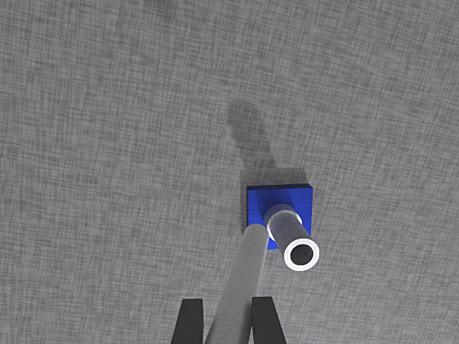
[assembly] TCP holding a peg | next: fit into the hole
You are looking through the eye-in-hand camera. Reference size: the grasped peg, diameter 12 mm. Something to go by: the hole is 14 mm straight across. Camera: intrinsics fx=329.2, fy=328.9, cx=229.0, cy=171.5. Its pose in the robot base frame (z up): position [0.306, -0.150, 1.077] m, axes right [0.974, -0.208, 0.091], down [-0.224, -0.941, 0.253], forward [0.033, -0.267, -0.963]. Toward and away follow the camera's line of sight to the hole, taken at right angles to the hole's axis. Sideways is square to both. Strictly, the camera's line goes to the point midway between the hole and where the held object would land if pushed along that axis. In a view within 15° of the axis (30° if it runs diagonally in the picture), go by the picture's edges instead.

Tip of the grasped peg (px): (256, 235)
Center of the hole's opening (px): (301, 254)
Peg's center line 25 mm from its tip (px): (248, 263)
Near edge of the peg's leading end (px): (251, 224)
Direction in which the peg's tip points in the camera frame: [0.20, -0.28, 0.94]
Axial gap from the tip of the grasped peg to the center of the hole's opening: 26.7 mm
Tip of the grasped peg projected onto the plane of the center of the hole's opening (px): (248, 214)
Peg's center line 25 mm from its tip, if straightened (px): (267, 262)

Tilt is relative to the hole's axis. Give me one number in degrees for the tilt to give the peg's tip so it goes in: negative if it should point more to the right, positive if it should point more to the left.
+16°

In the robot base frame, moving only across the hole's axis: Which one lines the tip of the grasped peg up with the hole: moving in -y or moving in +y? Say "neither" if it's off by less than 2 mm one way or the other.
-y

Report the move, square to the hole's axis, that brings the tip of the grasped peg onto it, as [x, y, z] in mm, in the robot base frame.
[25.4, -32.6, 0.0]

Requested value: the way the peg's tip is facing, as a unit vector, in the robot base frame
[0.29, -0.03, -0.96]

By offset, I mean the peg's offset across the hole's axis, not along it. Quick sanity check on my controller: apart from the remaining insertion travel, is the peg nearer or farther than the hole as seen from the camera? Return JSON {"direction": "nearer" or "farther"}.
{"direction": "nearer"}
